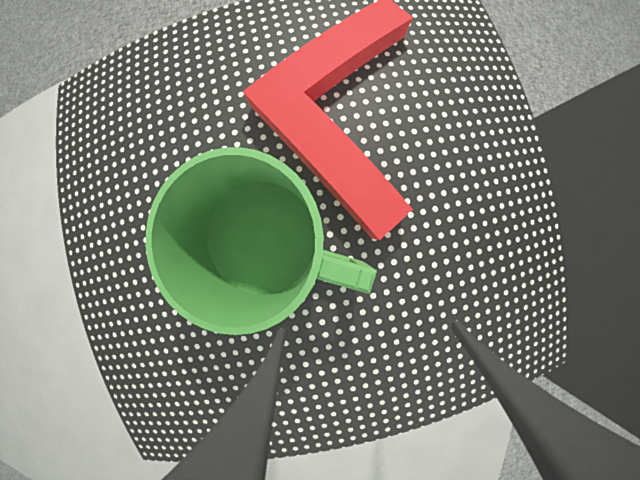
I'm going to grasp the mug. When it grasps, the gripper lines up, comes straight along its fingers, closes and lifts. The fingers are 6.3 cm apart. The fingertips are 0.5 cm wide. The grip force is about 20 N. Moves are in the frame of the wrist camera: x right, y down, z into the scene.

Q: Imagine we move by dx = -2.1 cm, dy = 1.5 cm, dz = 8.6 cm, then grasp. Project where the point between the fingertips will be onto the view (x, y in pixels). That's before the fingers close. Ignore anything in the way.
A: (316, 314)

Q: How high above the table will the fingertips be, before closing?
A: 2.2 cm

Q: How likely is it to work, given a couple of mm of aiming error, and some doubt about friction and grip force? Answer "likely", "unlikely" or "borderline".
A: unlikely

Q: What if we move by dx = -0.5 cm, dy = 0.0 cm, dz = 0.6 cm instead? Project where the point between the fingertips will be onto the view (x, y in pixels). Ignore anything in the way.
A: (355, 327)

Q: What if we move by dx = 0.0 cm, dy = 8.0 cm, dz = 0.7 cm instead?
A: (359, 477)

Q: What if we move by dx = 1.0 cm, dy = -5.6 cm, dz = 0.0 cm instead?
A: (398, 176)

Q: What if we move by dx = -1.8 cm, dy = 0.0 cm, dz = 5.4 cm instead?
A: (321, 301)
